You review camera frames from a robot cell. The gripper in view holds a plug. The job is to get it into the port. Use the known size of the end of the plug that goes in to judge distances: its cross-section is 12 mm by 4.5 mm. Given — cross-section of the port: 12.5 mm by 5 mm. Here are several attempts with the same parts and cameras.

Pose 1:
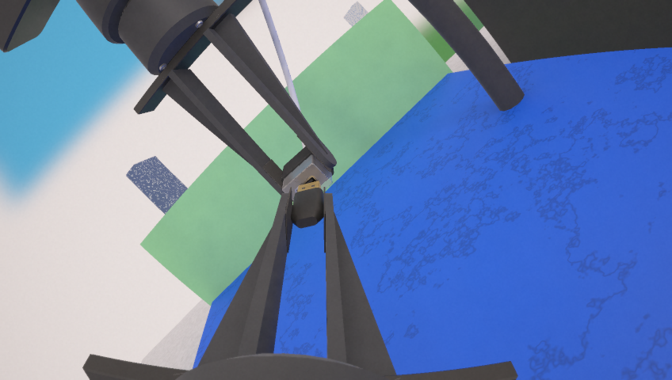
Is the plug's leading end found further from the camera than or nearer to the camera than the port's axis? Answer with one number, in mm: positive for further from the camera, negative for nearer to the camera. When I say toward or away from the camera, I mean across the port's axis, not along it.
-1
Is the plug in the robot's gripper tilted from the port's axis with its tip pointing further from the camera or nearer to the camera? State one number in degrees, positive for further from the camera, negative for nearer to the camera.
4
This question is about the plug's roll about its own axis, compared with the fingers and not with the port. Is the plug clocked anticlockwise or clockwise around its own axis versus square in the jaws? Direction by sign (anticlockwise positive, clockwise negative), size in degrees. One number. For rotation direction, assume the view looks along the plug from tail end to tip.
15
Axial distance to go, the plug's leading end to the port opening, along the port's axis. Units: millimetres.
3 mm

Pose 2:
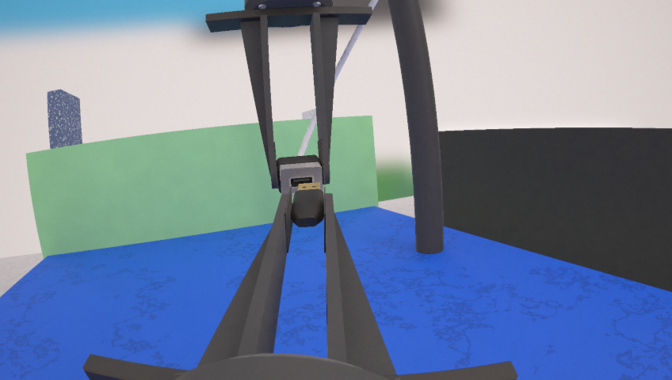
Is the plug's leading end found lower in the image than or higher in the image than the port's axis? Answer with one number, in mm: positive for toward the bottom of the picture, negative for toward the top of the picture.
0
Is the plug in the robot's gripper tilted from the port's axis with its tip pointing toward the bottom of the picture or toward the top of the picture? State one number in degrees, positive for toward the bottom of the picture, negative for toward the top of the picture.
-8
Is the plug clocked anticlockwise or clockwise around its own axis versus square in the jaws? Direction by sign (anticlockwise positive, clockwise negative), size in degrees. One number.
4
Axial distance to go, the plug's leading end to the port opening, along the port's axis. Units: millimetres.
Can't tell exactly from nearly end-on: probably 0 to 14 mm. A side view would help.

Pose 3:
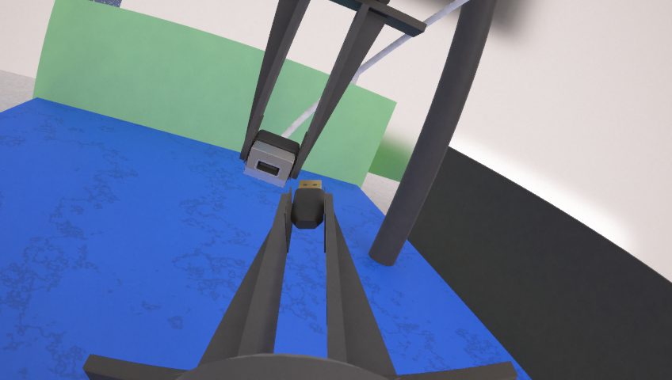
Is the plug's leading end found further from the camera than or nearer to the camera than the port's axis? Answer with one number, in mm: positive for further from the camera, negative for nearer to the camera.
2
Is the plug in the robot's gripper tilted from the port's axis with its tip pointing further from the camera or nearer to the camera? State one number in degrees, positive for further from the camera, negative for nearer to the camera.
-3
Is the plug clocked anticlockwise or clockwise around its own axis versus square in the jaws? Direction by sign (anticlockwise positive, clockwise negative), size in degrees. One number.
0
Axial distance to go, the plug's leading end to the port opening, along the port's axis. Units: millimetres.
1 mm

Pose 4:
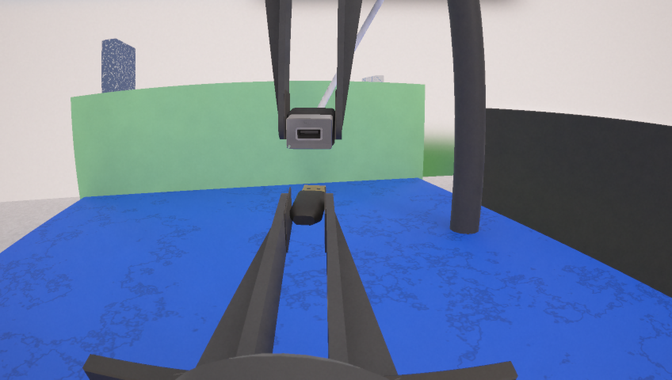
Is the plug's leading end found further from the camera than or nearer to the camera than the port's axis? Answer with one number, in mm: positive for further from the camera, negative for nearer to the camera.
29
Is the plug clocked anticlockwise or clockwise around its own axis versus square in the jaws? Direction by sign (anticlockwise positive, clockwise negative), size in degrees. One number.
0
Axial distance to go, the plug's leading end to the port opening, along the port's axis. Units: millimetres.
Can't tell exactly from nearly end-on: probably 0 to 5 mm. A side view would help.

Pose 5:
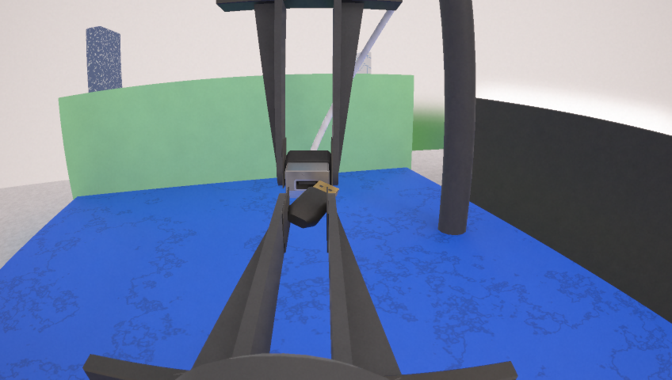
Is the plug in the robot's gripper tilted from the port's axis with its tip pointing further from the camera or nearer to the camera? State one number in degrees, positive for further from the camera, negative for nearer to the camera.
1
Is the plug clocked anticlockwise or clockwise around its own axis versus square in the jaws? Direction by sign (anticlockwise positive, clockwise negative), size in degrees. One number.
-16
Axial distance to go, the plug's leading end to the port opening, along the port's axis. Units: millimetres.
4 mm

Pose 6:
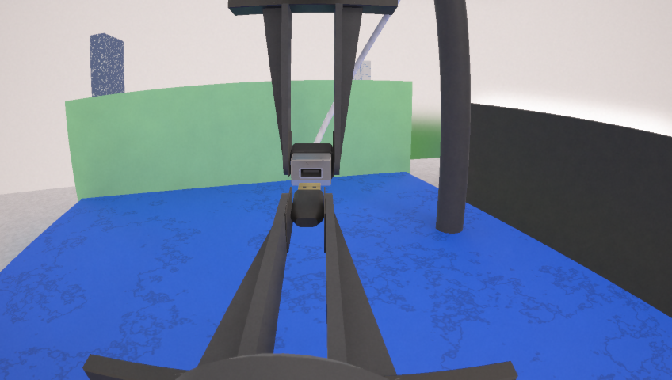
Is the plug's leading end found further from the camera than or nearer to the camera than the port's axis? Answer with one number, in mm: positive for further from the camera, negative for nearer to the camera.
0
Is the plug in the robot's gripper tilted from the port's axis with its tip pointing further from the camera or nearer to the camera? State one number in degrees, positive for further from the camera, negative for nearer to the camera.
0
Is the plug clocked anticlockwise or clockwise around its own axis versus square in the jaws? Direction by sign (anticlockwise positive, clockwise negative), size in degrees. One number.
0
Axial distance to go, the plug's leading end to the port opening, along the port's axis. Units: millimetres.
21 mm
